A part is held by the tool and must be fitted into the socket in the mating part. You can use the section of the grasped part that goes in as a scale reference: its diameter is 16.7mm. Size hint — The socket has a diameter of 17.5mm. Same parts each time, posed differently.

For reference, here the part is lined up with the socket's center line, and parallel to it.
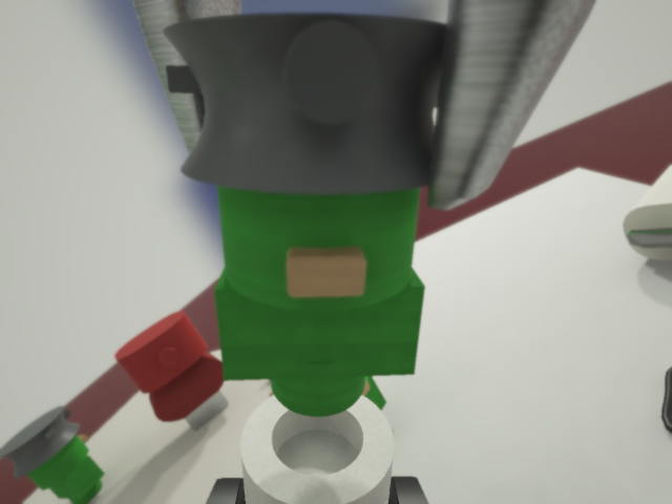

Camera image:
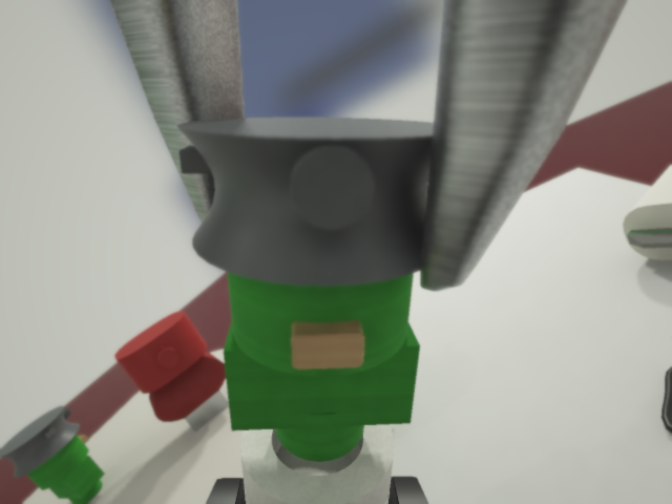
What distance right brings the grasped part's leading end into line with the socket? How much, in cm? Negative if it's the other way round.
0.0
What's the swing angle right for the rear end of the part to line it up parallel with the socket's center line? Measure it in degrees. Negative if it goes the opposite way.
0
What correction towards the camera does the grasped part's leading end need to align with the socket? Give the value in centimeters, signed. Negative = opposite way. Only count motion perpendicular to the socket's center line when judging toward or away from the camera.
0.0
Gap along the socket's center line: 0.2 cm
